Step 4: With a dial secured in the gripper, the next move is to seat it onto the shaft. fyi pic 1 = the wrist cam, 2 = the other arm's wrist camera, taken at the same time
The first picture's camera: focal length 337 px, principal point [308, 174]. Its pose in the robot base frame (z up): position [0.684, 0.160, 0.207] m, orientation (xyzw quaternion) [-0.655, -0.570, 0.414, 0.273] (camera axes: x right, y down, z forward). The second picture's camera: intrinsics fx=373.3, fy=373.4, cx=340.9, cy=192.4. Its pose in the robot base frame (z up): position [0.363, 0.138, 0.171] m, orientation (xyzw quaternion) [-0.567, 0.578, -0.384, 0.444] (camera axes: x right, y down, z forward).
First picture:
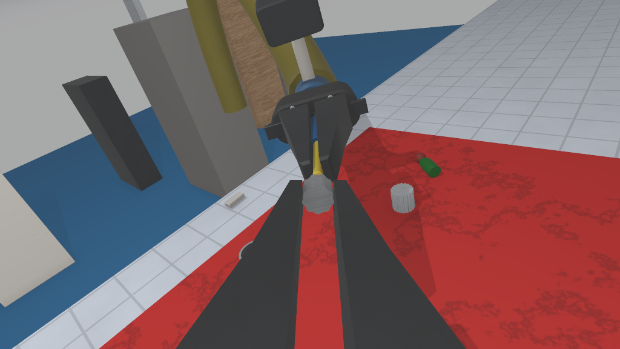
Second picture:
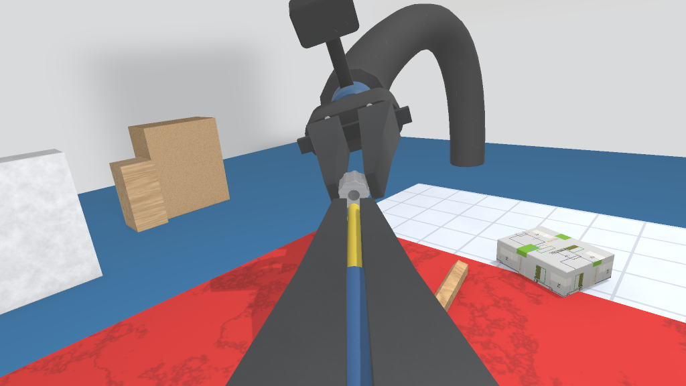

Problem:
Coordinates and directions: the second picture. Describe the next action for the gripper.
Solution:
It's lined up and straight, so push it straight on.
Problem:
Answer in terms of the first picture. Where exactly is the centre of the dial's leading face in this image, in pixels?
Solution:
[317, 187]
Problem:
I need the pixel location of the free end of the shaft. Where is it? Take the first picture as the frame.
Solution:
[317, 176]
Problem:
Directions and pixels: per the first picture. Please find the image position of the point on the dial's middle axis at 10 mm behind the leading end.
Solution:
[318, 196]
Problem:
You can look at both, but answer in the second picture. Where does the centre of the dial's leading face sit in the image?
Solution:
[353, 195]
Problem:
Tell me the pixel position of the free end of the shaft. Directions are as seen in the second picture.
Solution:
[353, 207]
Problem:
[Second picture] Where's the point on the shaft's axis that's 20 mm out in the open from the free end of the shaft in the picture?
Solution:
[353, 189]
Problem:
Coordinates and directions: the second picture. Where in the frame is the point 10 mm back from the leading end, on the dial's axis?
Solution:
[353, 187]
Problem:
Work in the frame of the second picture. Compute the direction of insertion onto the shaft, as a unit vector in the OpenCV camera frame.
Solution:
[-0.03, 0.42, -0.91]
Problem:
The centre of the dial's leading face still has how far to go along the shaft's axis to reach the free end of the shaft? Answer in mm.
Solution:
13.5 mm
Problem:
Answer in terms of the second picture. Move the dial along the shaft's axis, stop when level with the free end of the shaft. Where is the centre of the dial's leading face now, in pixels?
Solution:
[353, 207]
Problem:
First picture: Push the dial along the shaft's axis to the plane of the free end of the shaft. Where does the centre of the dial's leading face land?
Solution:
[317, 176]
